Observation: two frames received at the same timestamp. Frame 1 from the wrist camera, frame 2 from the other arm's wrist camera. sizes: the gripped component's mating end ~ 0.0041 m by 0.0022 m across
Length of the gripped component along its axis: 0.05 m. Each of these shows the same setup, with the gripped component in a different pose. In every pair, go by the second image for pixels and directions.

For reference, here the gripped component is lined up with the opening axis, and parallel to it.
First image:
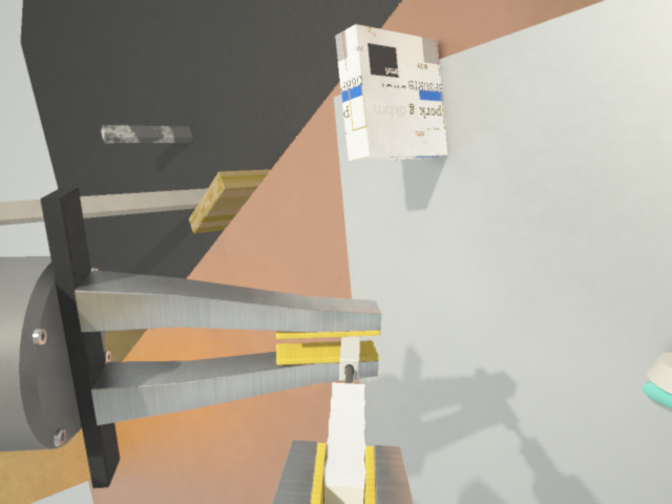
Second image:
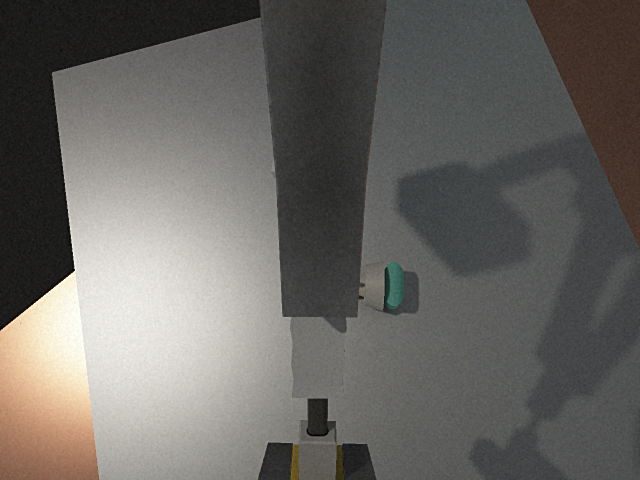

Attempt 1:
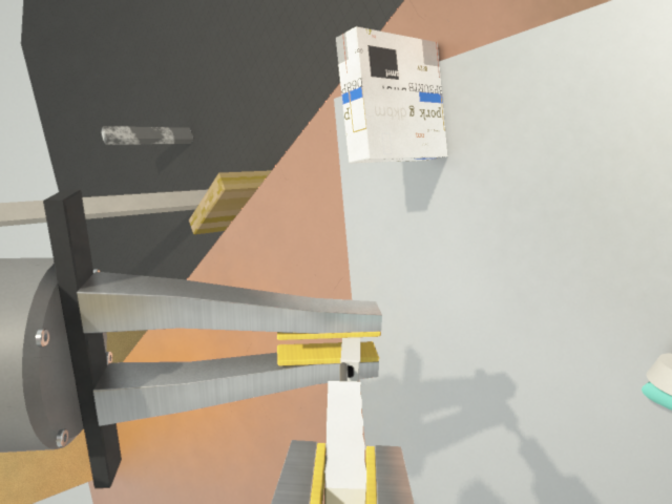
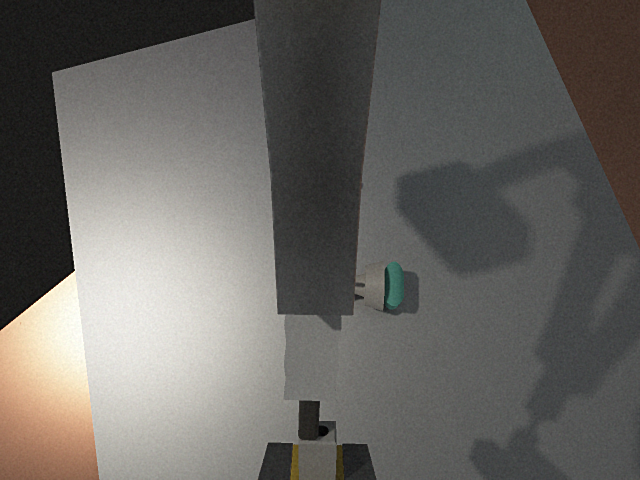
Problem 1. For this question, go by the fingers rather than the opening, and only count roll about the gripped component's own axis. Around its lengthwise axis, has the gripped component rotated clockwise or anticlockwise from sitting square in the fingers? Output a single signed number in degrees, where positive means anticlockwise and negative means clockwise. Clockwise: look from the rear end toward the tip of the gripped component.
0
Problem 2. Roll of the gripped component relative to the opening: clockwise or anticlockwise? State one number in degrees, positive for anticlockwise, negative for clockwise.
0
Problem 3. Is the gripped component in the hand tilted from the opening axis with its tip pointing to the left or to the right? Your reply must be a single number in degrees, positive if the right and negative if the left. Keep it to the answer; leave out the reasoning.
-2
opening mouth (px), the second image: (317, 430)
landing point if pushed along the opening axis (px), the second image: (308, 439)
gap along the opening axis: 1 mm
